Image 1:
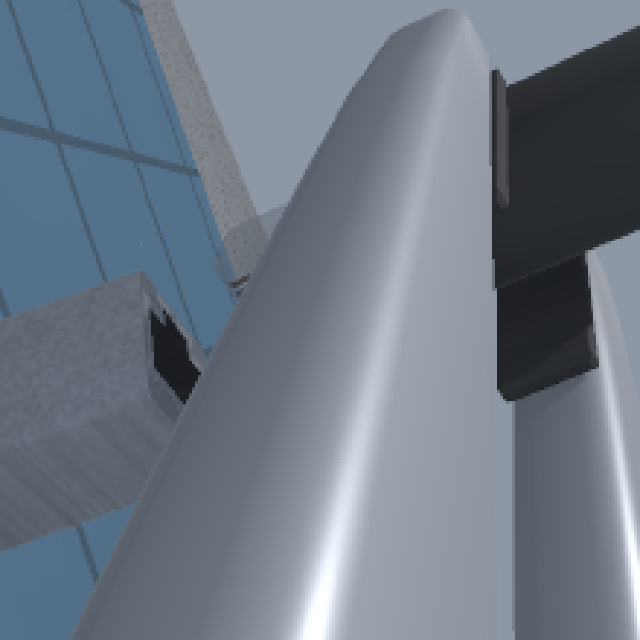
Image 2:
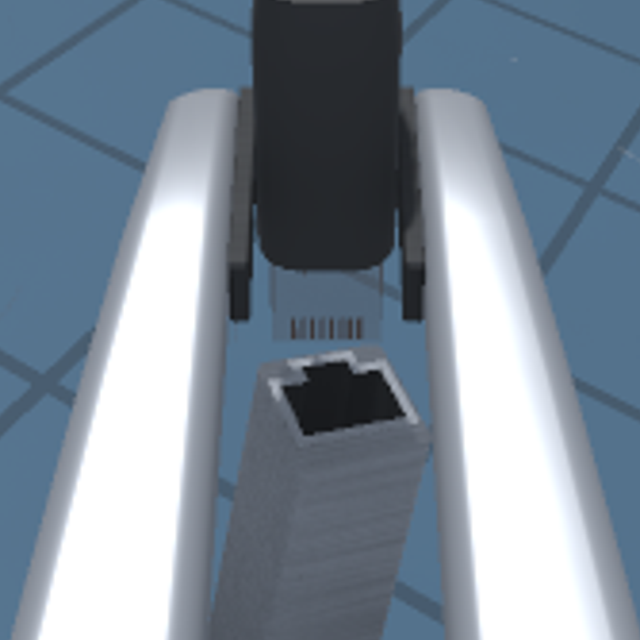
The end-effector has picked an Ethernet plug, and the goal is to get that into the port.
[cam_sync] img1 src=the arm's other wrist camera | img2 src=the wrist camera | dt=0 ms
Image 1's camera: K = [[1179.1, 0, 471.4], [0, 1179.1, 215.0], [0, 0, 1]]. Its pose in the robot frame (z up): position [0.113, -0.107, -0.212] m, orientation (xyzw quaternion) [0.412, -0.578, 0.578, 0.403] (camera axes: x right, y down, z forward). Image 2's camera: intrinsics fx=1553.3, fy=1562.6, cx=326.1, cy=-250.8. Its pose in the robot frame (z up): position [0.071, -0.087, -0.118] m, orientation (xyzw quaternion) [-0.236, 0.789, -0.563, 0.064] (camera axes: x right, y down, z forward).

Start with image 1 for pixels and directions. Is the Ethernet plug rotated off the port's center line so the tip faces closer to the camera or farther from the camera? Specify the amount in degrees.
Farther, 13.6 degrees
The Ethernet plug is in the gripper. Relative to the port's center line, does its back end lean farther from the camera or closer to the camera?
Closer
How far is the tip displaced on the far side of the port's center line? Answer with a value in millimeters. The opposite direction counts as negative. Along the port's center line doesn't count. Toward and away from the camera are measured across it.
1.2
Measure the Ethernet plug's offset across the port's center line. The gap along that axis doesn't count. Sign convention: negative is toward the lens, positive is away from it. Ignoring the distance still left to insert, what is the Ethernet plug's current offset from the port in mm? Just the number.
1.2
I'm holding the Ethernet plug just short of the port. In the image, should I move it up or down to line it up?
down
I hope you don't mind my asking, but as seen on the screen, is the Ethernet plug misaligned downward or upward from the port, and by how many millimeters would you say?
Upward, 4.3 mm
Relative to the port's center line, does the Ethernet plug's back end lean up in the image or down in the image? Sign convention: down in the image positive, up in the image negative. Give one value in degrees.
-3.5
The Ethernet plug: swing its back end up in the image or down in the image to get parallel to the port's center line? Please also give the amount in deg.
Down, 3.5 degrees
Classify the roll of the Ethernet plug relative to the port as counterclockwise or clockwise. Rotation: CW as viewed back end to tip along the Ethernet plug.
Clockwise
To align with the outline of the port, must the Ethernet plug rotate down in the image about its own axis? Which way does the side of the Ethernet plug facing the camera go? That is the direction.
Yes
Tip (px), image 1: (253, 296)
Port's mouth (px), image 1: (180, 372)
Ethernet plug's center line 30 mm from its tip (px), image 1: (545, 168)
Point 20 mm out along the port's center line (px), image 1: (385, 299)
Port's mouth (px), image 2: (343, 401)
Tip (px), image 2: (326, 316)
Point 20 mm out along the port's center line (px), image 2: (376, 253)
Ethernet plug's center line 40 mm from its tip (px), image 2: (326, 36)
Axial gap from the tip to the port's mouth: 8.4 mm
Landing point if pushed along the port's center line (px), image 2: (313, 377)
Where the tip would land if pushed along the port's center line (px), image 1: (168, 327)
